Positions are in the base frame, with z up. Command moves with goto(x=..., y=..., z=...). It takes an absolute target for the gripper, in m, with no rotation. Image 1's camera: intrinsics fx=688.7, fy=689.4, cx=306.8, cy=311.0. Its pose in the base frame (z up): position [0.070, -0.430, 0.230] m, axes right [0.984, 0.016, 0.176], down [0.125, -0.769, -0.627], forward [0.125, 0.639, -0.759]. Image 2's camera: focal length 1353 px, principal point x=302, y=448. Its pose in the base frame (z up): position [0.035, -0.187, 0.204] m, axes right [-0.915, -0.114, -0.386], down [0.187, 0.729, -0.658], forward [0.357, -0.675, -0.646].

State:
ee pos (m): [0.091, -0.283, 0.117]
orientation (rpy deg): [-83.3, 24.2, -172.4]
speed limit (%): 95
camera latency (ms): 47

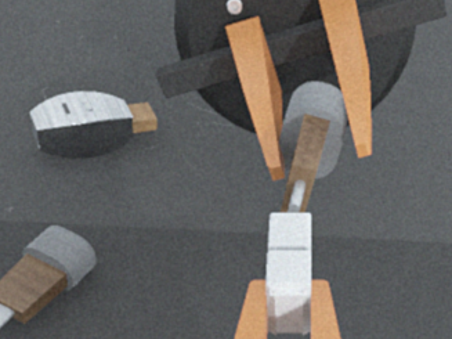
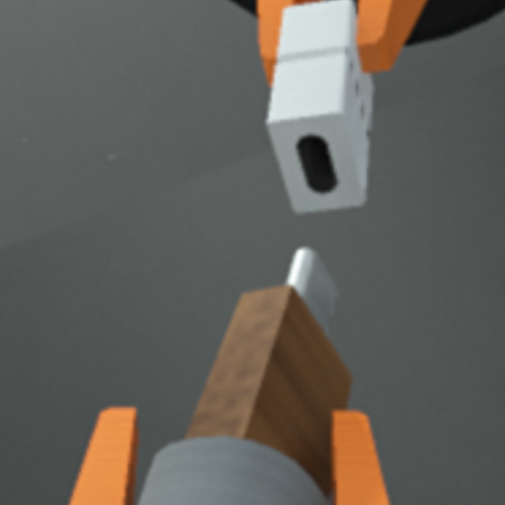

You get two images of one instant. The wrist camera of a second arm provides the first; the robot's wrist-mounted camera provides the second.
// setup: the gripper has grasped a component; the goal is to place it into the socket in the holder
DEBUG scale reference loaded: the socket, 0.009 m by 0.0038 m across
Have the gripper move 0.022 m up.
goto(x=0.091, y=-0.283, z=0.139)
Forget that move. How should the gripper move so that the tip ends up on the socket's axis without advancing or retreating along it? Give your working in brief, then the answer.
Now at [0.091, -0.283, 0.117]
Move by [-0.001, 0.000, 0.004]
x: 0.091 - 0.001 = 0.090
y: -0.283 + 0.000 = -0.283
z: 0.117 + 0.004 = 0.121
So: goto(x=0.090, y=-0.283, z=0.121)
